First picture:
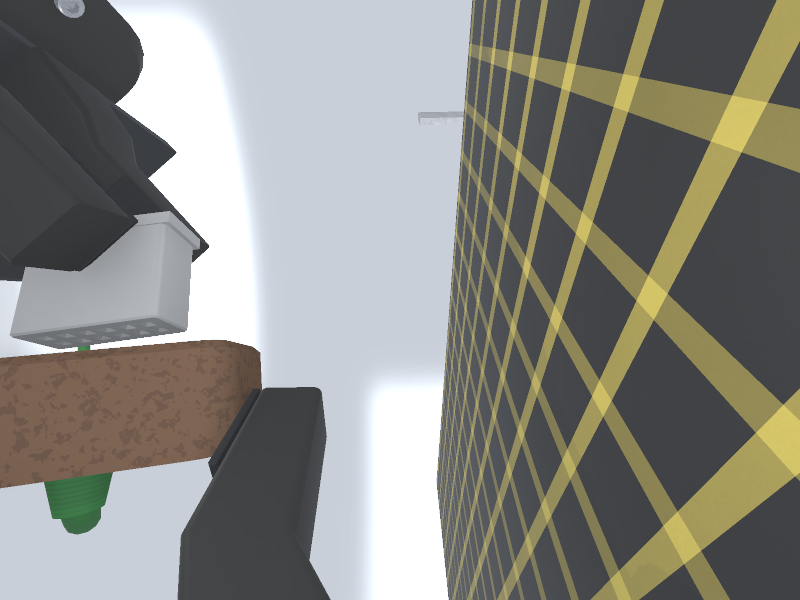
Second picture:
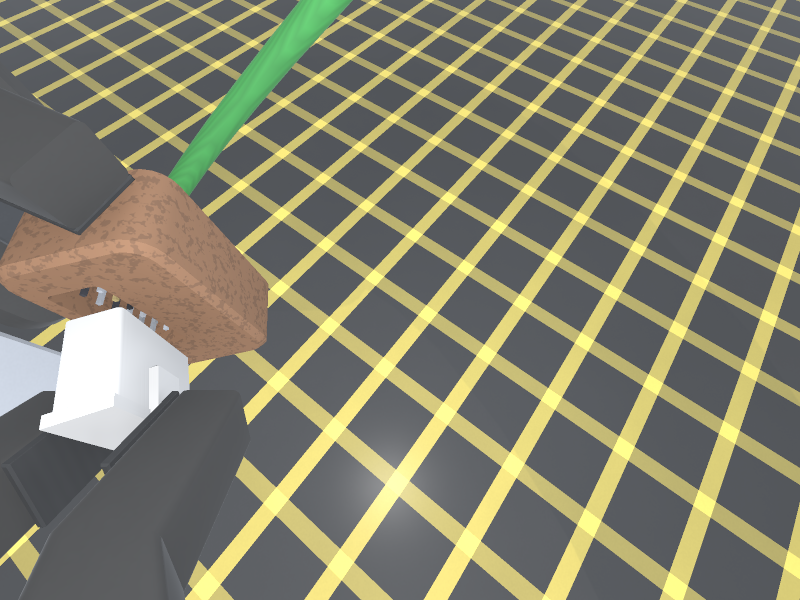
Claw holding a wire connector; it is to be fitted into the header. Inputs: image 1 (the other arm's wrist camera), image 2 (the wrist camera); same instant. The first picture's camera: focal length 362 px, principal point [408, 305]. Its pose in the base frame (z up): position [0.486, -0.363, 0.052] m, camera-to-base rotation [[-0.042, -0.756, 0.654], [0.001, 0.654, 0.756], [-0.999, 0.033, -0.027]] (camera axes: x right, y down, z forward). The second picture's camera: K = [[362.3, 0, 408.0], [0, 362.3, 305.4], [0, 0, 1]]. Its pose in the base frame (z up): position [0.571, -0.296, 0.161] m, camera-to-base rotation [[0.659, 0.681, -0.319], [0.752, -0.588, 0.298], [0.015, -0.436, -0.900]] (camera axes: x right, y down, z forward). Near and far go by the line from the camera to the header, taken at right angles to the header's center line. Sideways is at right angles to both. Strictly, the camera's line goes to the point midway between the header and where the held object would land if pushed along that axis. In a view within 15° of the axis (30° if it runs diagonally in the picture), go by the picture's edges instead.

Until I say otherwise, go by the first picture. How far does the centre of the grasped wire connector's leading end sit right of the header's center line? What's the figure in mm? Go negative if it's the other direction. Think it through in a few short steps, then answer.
Leading end at [104, 334], header at [84, 355]
Gap along the axis ≈ 3.0 mm
Pushed straight in, it lands at [104, 353]
Its miss has a component of 20.3 px right
Scale that way ≈ 8.68 px/mm
Offset = 20.3 / 8.68 = 2.3 mm
Answer: 2.3
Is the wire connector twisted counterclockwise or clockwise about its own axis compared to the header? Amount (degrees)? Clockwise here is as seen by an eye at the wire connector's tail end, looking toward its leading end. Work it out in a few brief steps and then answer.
Across its leading end, its midline runs from [34, 343] to [174, 324]
Matched to the header, that would run from [25, 341] to [179, 327]
So it's rolled about 8° clockwise
Answer: Clockwise, 8°
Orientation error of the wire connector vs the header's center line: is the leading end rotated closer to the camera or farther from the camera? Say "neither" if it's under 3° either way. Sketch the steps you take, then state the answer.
Leading end at [104, 334]
10 mm back along its center line: [113, 275]
If it were straight, that would be at [106, 271]
The difference has a component of 2.7 px farther from the camera
At about 1.58 px/mm, that's 2.7 / 1.58 = 1.7 mm
Its tail end leans asin(1.7 / 10) = 10° that way, so its leading end points closer to the camera
Answer: Closer
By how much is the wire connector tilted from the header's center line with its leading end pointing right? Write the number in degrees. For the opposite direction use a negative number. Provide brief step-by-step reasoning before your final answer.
Leading end at [104, 334]
10 mm back along its center line: [113, 275]
If it were straight, that would be at [106, 271]
The difference has a component of 7.4 px right
At about 8.04 px/mm, that's 7.4 / 8.04 = 0.9 mm
Its tail end leans asin(0.9 / 10) = 5° that way, so its leading end points left
Answer: -5
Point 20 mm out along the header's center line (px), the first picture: [87, 230]
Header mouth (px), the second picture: [126, 321]
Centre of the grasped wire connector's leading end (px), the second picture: [135, 342]
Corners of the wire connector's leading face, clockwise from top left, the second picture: [63, 320], [121, 304], [189, 357], [146, 371]
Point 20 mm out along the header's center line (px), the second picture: [98, 435]
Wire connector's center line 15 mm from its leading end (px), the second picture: [133, 419]
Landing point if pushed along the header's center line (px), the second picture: [138, 327]
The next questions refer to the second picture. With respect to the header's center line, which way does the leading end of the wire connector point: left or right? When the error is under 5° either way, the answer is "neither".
Left
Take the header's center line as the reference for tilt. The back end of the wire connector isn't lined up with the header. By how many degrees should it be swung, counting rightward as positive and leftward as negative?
-7°
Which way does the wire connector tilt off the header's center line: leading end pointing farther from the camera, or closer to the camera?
Farther
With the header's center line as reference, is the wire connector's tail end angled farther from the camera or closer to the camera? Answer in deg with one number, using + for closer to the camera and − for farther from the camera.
8
